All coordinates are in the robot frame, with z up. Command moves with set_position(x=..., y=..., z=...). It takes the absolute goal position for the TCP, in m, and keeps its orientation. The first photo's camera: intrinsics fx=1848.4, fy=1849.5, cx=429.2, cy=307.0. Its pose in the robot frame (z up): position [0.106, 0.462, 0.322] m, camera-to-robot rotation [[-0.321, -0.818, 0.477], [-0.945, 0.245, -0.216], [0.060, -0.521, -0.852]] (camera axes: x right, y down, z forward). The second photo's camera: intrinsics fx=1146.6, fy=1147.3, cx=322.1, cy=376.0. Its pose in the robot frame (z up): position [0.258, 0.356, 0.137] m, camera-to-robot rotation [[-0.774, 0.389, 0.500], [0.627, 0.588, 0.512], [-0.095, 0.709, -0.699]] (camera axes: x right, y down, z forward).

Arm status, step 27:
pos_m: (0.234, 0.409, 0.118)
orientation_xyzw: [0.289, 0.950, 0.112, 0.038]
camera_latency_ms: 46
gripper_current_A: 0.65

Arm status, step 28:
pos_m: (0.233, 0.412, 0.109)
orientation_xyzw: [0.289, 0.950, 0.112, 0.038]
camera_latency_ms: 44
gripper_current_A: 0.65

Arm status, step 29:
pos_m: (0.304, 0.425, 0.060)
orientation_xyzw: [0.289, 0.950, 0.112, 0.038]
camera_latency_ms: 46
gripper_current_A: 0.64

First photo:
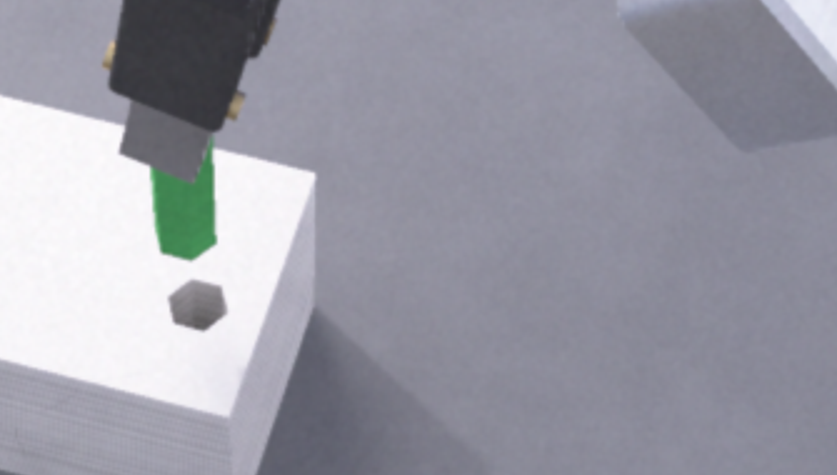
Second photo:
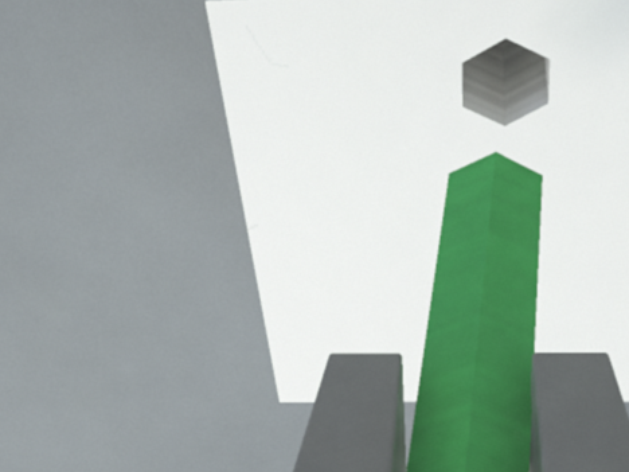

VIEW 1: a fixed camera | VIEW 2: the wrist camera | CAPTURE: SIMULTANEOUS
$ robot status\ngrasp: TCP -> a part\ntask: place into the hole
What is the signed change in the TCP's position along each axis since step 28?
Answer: (0.071, 0.013, -0.049)
